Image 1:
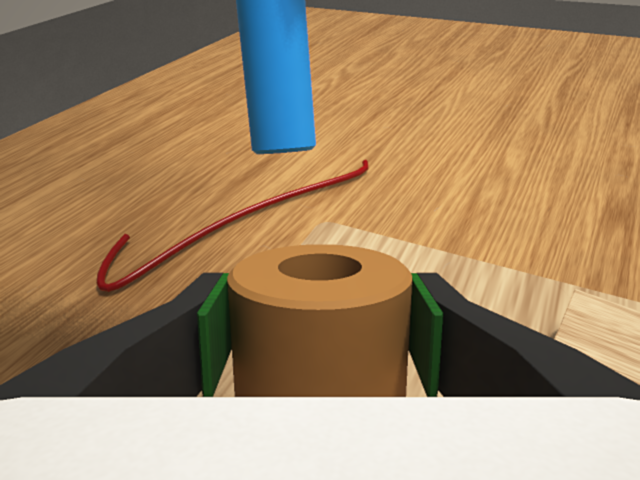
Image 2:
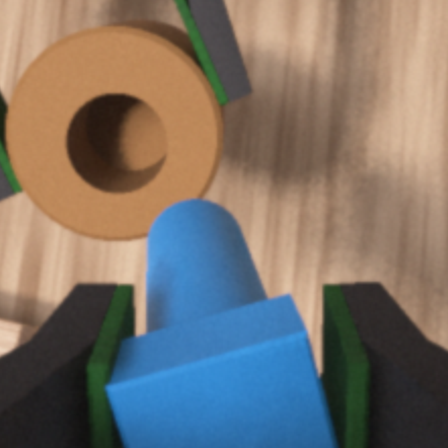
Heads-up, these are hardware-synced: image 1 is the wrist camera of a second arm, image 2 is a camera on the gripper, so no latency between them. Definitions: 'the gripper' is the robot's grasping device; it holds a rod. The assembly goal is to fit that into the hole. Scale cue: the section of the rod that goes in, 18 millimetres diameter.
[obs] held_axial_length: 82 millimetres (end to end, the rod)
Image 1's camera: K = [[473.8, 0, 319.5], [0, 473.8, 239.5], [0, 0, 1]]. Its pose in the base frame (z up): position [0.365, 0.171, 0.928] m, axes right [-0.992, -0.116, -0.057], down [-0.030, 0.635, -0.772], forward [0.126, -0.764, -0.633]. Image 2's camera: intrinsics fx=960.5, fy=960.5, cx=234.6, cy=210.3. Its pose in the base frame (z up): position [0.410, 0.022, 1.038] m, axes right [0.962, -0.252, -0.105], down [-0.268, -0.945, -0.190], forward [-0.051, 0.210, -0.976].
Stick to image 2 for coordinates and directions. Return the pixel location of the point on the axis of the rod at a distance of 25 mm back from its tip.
[202, 285]

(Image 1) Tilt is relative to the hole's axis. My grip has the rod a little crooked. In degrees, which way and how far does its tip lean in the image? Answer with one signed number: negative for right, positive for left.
-3.9°

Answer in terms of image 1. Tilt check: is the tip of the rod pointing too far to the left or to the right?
right

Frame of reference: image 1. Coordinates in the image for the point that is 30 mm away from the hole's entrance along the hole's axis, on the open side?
[319, 145]

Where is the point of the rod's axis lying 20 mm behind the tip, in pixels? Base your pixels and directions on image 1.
[277, 77]

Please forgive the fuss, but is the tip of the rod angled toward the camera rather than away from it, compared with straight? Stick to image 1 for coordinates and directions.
Yes

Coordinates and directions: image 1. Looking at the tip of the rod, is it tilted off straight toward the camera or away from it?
Toward

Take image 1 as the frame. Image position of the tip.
[284, 151]

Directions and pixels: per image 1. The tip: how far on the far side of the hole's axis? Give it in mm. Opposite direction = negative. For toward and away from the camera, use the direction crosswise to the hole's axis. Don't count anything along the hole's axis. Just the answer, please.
21

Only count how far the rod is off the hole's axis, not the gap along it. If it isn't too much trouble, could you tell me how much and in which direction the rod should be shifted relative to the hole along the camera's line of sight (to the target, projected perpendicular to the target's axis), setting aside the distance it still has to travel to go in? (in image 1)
21 mm toward the camera

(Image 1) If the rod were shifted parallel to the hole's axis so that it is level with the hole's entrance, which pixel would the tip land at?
[286, 243]

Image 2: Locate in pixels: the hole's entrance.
[116, 143]

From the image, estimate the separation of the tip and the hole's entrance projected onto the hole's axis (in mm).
27

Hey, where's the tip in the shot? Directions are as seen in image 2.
[195, 245]

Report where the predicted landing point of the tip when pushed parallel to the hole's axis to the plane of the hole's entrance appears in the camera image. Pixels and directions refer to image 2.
[199, 213]

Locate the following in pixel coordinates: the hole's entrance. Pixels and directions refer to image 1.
[319, 265]

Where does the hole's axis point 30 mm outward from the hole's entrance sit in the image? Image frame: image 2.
[97, 168]

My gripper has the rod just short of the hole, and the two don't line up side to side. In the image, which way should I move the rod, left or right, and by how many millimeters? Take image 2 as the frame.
Left, 17 mm

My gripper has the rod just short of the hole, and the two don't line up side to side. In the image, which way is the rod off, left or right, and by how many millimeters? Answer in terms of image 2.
Right, 17 mm

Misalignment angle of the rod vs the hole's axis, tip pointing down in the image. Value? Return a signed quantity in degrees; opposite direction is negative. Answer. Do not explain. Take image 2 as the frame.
-0.6

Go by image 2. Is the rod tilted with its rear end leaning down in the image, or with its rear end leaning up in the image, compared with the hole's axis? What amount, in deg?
0.6° down
